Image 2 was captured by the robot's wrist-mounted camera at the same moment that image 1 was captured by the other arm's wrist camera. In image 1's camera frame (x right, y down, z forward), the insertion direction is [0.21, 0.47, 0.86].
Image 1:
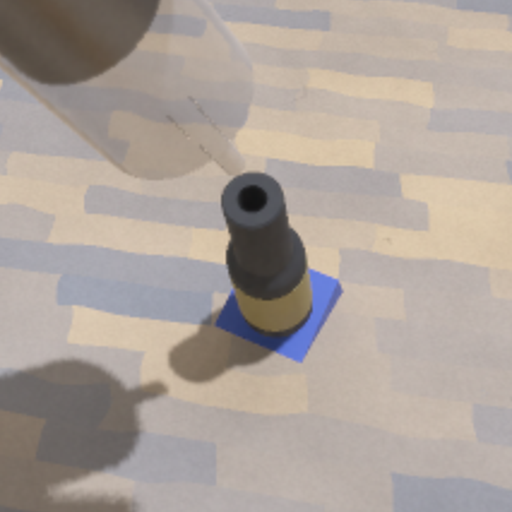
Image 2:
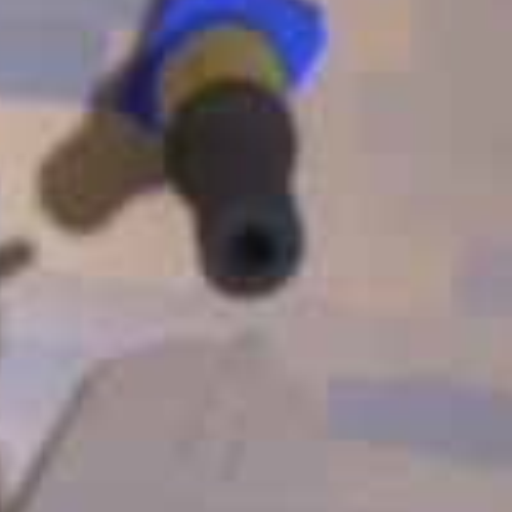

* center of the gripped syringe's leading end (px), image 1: (235, 165)
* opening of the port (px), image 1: (252, 199)
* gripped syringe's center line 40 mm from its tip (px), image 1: (105, 30)
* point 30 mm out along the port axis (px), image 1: (230, 104)
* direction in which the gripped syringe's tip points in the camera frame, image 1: [0.47, 0.42, 0.77]
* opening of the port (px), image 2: (251, 251)
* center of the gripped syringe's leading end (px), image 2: (253, 348)
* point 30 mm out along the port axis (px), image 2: (285, 416)
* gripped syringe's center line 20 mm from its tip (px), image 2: (202, 467)
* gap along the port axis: 15.5 mm
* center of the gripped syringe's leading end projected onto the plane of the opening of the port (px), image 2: (238, 269)
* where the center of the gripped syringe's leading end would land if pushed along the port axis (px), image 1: (246, 209)

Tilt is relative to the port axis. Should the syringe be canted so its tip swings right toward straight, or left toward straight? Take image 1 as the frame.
Left

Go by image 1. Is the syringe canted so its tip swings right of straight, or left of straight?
Right

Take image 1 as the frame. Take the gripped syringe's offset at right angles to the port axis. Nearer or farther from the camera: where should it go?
farther

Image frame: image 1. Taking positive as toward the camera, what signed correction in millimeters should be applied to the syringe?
-1.6 mm

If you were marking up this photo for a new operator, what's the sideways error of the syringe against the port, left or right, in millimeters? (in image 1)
Left, 1.3 mm

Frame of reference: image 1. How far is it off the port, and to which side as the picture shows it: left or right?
1.3 mm to the left

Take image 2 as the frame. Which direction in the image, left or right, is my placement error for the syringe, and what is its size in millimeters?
Left, 1.5 mm

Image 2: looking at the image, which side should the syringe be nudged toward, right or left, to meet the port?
right
